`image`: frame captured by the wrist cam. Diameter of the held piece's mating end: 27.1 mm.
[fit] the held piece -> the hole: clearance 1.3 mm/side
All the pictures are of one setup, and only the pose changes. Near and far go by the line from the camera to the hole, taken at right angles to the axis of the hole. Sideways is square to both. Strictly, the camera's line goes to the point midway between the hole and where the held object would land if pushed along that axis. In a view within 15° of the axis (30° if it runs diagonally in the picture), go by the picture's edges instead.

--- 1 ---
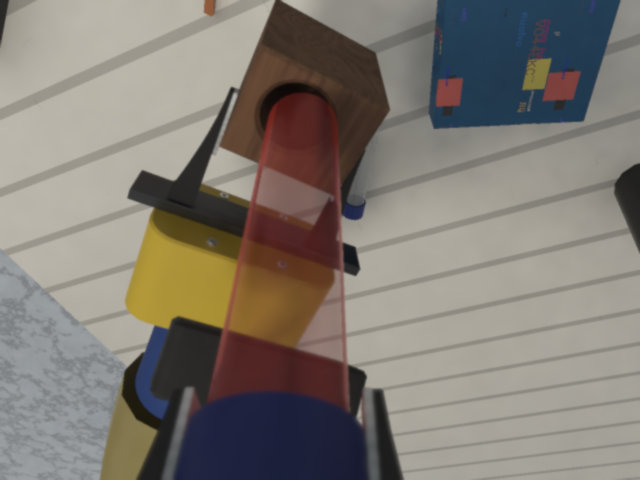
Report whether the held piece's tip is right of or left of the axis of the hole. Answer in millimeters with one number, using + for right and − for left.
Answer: 2.9
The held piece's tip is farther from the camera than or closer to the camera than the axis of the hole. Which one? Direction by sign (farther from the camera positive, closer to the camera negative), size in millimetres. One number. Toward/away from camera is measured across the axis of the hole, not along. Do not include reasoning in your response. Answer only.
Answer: -1.8
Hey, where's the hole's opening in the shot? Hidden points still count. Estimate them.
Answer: x=295, y=120
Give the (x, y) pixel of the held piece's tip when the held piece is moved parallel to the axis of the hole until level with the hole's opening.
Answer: x=303, y=116

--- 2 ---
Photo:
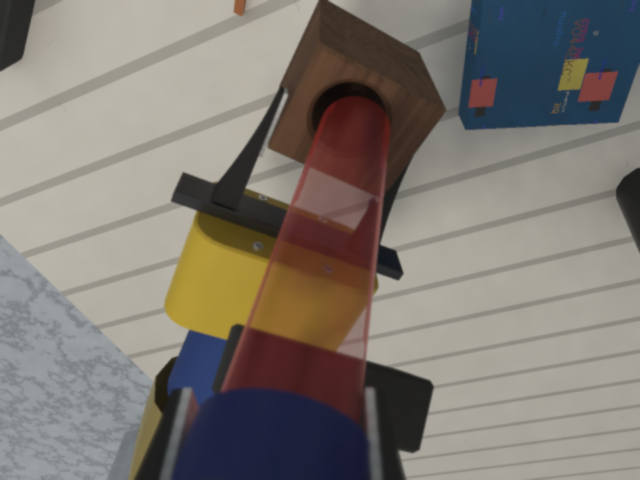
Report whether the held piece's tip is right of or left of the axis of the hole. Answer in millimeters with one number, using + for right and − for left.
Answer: 2.0
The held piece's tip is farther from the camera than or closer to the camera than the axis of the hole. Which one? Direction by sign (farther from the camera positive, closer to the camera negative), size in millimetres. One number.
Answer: 1.8
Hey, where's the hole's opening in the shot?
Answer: x=349, y=120
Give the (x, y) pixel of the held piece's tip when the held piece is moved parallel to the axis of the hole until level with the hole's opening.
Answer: x=354, y=124

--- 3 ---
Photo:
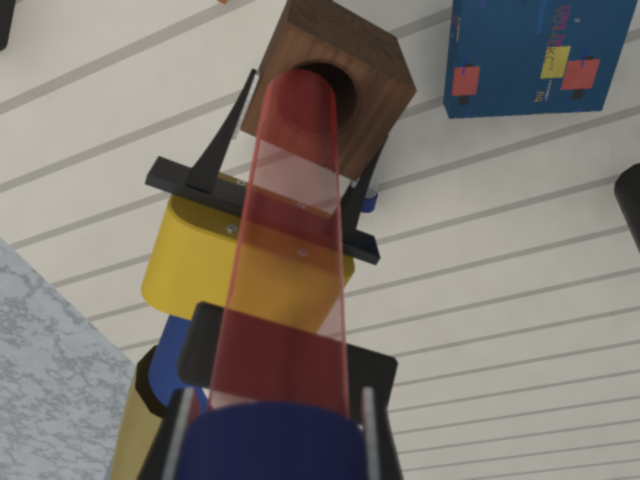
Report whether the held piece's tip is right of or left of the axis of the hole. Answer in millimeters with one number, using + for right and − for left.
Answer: -7.6
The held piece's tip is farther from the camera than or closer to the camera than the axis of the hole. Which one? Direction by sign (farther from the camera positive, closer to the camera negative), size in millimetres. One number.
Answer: -2.5
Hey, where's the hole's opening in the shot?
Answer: x=319, y=101
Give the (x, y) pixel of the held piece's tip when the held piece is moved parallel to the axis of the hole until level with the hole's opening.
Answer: x=300, y=94

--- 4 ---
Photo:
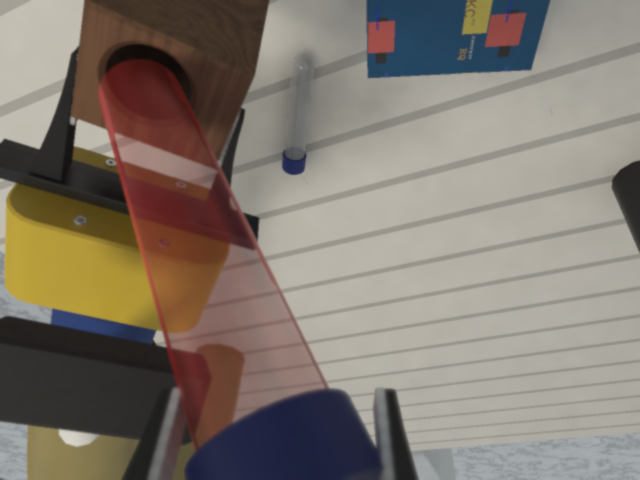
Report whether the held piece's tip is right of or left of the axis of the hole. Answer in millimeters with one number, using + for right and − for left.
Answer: -0.8
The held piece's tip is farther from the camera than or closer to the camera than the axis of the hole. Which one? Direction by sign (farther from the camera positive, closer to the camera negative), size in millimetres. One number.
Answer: 0.6
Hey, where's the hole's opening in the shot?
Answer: x=148, y=87
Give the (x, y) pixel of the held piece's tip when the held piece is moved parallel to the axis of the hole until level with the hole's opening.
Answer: x=145, y=87

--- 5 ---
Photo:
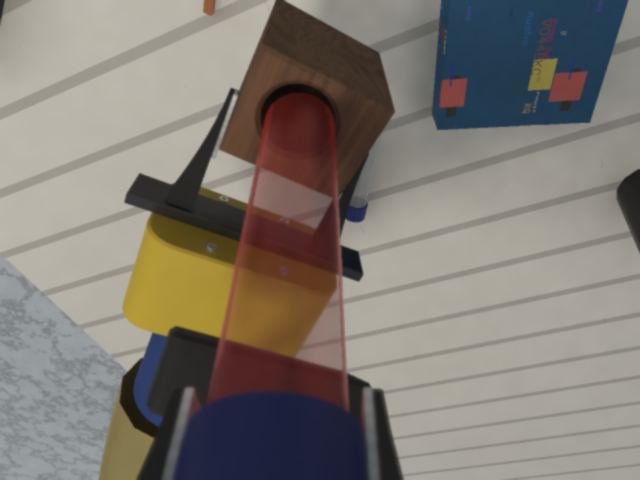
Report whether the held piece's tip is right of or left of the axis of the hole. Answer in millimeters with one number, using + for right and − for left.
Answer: 0.9
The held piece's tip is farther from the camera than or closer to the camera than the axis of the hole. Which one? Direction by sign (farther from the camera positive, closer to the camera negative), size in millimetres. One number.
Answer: 0.4
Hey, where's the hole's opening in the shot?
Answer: x=297, y=122
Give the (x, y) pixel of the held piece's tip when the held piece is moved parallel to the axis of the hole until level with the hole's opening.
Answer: x=299, y=123

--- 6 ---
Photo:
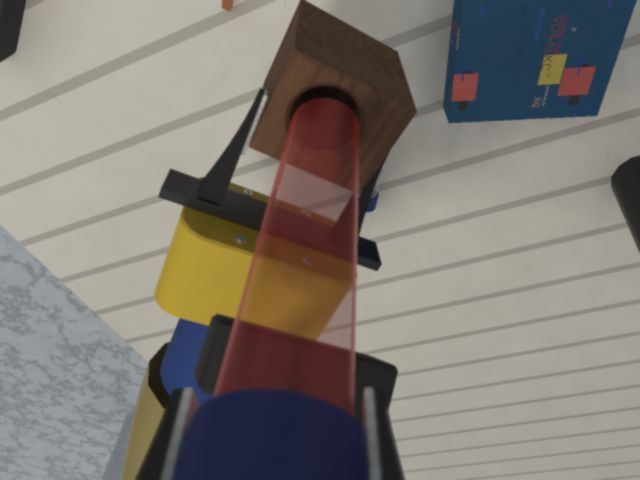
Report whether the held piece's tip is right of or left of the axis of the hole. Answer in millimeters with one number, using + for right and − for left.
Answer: -0.1
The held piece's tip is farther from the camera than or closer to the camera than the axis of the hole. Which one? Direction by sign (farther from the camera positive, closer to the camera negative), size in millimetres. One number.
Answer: -2.7
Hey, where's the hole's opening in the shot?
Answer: x=324, y=122
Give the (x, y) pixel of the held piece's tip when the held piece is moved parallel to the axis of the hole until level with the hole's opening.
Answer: x=324, y=116

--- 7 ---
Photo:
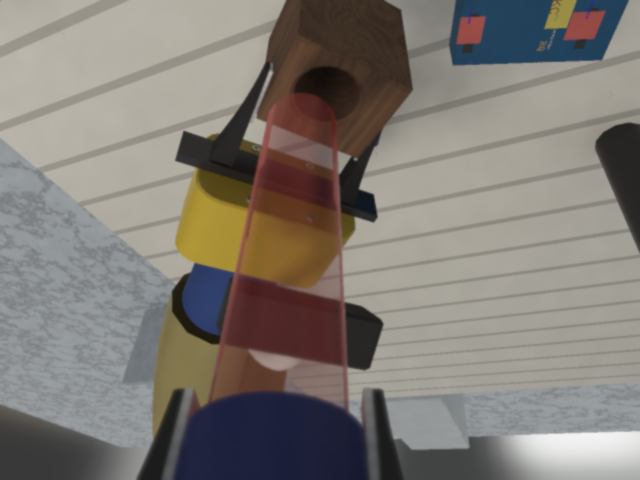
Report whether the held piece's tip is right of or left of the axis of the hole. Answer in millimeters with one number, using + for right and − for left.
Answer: -9.8
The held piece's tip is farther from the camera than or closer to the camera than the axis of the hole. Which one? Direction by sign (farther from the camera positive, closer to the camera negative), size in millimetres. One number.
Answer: -9.8
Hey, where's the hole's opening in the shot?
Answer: x=326, y=98
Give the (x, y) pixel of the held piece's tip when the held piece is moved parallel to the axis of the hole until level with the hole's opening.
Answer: x=305, y=78
